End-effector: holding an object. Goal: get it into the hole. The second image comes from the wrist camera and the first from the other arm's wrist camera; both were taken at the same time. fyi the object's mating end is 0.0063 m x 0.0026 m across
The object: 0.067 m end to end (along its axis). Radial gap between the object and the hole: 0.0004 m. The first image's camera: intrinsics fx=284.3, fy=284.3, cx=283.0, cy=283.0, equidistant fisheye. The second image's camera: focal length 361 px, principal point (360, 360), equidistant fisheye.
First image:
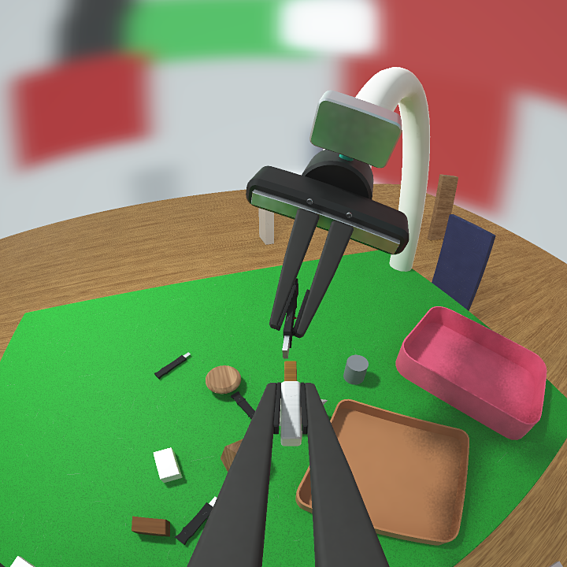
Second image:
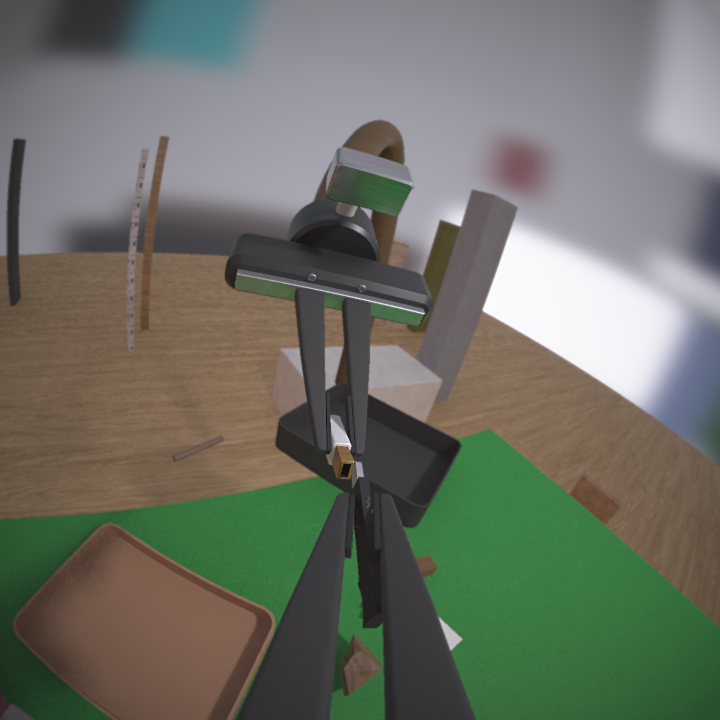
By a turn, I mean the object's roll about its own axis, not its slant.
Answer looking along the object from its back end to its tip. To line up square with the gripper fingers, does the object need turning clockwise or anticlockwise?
Anticlockwise
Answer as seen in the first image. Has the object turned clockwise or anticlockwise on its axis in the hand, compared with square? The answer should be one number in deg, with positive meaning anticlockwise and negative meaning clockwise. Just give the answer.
18
